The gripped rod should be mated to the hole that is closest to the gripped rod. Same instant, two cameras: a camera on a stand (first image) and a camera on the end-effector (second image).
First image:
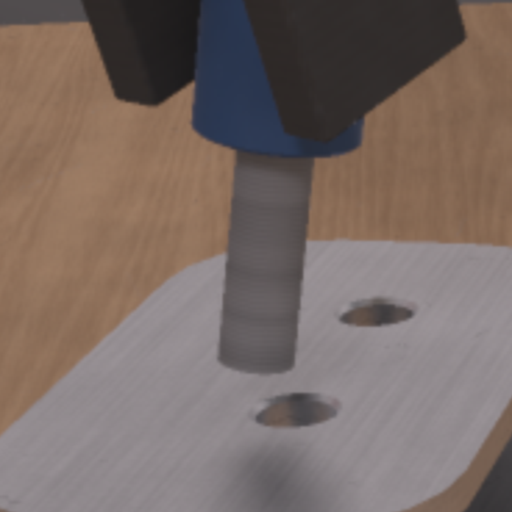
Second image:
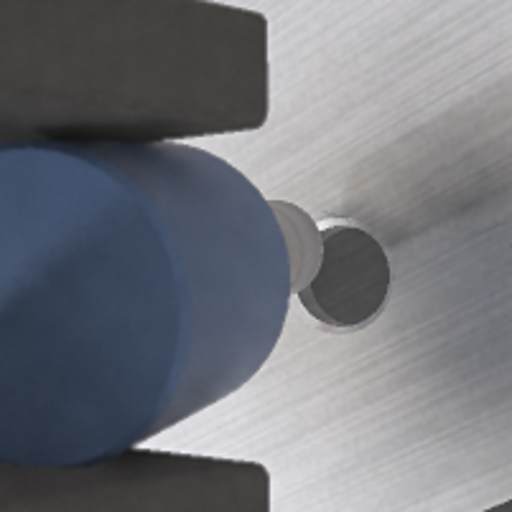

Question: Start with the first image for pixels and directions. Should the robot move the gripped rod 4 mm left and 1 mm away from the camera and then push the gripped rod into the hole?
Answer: No. That move goes the wrong way. Swing the gripped rod's rear end 10° left, pivoting on its leading end. Shift the gripped rod 4 mm right and 1 mm away from the camera. Then slide it straight in.
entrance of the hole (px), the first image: [295, 410]
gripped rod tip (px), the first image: [256, 361]
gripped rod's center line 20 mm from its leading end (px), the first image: [270, 205]
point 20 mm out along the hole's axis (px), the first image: [281, 257]
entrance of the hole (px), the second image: [338, 275]
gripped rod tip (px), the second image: [275, 248]
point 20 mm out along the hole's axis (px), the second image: [246, 273]
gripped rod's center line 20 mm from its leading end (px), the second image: [201, 267]
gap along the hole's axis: 7 mm
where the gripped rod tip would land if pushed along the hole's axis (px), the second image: [305, 251]
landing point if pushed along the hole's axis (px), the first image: [261, 414]
